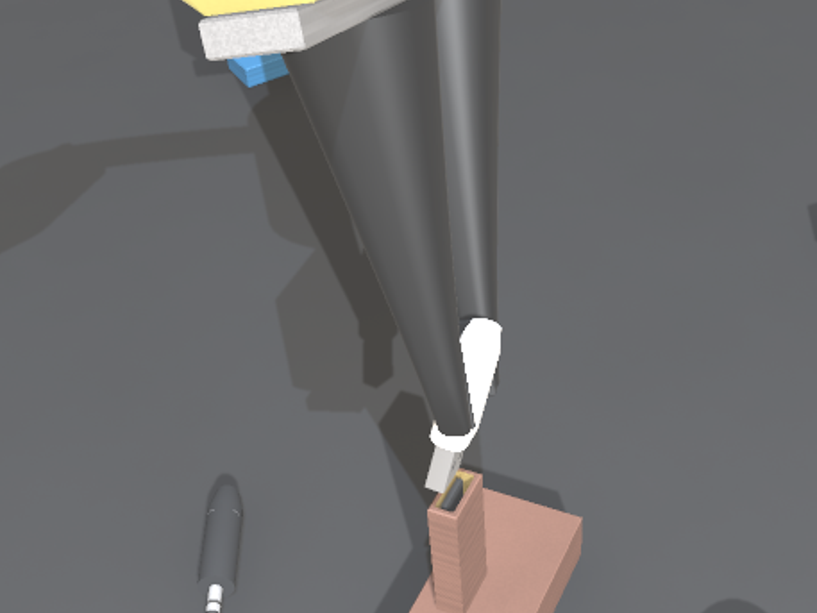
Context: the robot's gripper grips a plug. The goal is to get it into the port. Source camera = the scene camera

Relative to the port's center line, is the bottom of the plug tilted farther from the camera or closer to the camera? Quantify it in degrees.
14° closer
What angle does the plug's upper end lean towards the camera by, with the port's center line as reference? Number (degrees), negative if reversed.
-14
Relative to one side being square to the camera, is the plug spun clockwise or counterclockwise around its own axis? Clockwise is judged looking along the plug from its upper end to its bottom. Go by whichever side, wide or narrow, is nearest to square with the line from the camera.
Clockwise
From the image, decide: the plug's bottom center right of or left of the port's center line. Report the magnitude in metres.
0.0028 m left
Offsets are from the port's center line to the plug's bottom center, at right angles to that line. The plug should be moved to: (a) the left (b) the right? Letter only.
b
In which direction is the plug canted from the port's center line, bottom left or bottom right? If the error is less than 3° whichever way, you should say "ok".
Left
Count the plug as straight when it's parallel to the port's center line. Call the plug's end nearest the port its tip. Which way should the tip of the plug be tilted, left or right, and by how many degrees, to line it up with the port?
Right, 17 degrees
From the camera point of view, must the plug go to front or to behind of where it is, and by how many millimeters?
To behind, 7.6 mm
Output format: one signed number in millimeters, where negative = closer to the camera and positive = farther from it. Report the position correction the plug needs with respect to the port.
7.6
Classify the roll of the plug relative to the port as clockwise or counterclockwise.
Counterclockwise
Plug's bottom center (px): (441, 478)
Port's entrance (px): (454, 491)
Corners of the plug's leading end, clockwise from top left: (440, 462), (458, 468), (443, 494), (424, 487)
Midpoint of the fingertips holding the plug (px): (471, 411)
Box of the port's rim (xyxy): [434, 470, 475, 512]
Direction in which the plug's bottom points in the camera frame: [-0.25, 0.84, 0.49]
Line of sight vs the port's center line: 41°
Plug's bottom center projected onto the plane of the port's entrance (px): (445, 517)
